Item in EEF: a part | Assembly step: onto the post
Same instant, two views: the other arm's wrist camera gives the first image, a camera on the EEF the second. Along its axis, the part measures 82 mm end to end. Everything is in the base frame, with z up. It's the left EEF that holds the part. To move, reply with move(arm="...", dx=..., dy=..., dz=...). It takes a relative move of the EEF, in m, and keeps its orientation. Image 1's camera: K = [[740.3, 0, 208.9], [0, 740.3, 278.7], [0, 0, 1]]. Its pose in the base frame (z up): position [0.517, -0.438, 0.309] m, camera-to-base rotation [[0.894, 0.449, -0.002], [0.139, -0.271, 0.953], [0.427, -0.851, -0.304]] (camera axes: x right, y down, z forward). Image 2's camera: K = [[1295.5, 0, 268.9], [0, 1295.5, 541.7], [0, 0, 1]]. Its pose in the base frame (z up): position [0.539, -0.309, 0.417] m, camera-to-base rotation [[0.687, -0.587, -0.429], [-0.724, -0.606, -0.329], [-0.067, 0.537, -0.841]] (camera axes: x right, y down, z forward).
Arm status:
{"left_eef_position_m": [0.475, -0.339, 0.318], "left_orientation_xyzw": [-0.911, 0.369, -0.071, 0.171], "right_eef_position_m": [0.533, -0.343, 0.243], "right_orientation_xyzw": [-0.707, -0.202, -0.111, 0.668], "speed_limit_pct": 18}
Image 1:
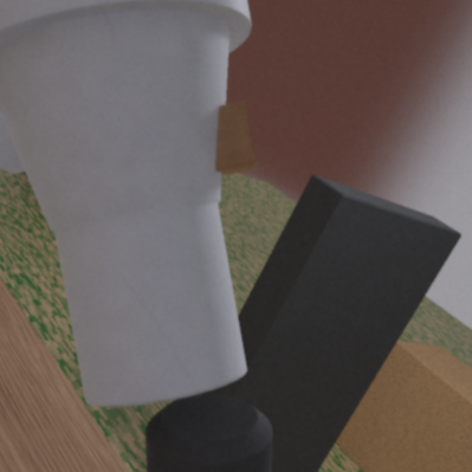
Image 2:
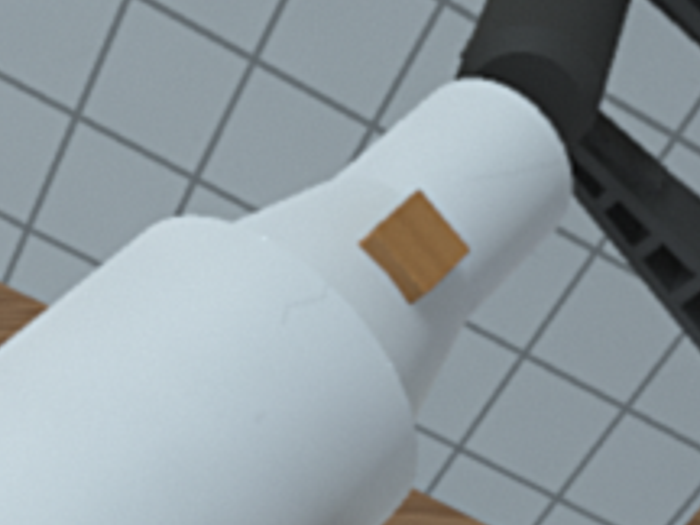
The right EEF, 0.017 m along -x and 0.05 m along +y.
move(arm="right", dx=-0.017, dy=0.050, dz=0.000)
